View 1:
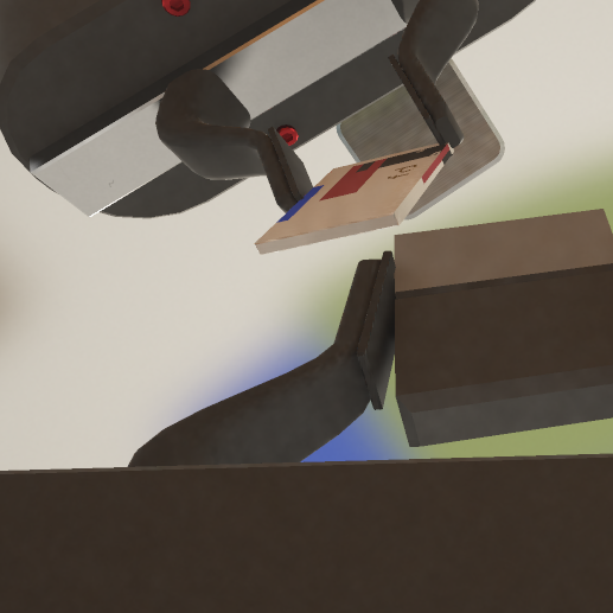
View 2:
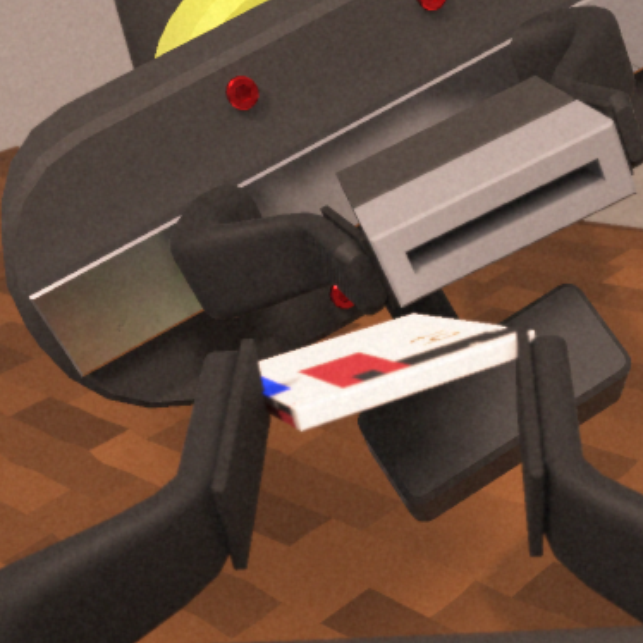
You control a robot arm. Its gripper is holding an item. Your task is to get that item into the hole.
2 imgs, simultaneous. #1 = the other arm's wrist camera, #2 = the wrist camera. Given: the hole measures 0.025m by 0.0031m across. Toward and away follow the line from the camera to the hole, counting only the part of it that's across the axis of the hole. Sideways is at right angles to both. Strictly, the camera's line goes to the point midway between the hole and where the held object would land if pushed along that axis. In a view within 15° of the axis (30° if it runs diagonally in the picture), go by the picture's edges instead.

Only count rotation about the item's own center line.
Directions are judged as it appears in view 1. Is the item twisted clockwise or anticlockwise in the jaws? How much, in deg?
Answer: Clockwise, 12 degrees
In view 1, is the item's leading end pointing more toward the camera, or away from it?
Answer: Toward
